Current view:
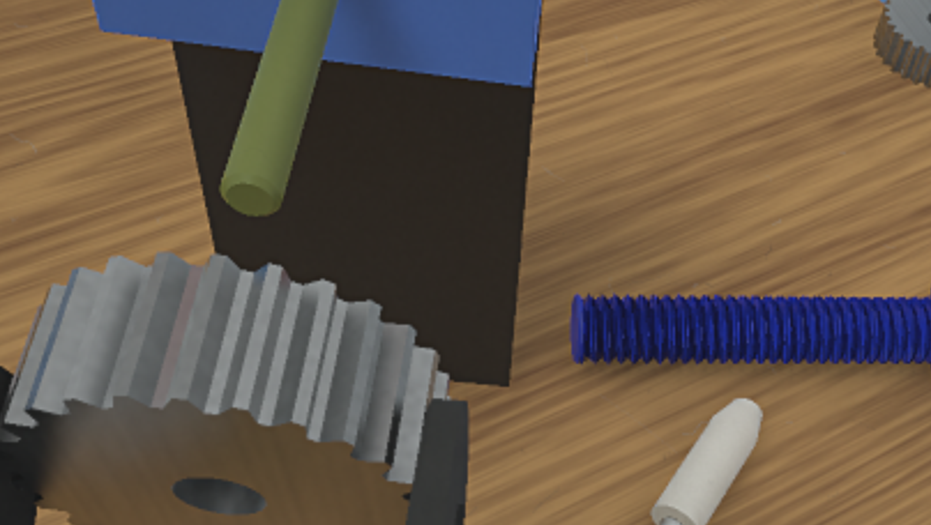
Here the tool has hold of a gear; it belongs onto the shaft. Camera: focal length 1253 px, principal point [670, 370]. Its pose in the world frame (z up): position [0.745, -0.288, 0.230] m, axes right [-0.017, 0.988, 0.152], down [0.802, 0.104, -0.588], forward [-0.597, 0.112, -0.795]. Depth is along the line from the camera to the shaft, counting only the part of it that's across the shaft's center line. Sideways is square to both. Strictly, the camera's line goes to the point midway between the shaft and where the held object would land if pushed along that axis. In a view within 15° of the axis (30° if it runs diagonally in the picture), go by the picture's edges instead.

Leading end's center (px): [251, 366]
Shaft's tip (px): [249, 199]
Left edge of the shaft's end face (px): [226, 192]
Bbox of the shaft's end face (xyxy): [225, 183, 273, 215]
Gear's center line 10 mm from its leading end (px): [224, 475]
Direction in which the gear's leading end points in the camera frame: [0.05, -0.87, 0.50]
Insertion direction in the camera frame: [0.02, -0.80, 0.60]
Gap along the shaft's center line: 28 mm
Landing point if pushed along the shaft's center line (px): [314, 133]
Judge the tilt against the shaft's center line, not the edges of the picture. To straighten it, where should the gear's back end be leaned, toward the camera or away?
It should be leaned toward the camera.
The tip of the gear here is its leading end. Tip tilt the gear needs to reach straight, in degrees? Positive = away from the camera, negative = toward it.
+7°
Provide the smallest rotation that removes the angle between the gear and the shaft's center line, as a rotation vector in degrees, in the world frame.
[0, -7, 1]
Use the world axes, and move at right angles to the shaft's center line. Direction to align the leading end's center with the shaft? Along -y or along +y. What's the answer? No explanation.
-y
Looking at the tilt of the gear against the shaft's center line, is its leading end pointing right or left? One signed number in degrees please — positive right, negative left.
-1
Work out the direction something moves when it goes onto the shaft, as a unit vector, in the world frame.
[-1.00, 0.00, 0.00]
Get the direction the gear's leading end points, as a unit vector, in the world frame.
[-0.99, 0.01, 0.12]
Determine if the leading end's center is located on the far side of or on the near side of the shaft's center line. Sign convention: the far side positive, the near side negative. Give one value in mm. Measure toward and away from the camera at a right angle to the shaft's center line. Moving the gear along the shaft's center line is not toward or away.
-12
